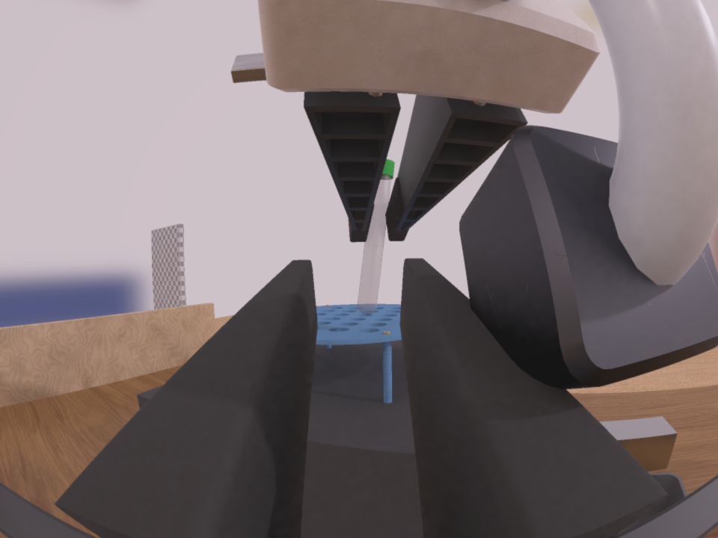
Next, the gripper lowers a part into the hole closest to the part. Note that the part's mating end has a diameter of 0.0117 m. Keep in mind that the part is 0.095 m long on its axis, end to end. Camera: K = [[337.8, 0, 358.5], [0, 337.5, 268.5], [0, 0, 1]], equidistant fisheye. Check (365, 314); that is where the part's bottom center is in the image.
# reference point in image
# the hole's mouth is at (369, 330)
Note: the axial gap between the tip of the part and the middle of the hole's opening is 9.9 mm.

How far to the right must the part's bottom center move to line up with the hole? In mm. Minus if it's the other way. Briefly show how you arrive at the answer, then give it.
Bottom at (365, 314), hole at (369, 330)
Gap along the axis ≈ 9.9 mm
Pushed straight in, it lands at (366, 330)
Its miss has a component of 2.8 px to the left
Scale that way ≈ 1.65 px/mm
Offset = 2.8 / 1.65 = 1.7 mm
Answer: 1.7
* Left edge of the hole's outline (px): (358, 330)
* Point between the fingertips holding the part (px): (376, 227)
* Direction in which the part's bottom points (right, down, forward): [-0.12, 0.99, 0.00]
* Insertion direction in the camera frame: [0.03, 1.00, 0.02]
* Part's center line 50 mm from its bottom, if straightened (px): (363, 231)
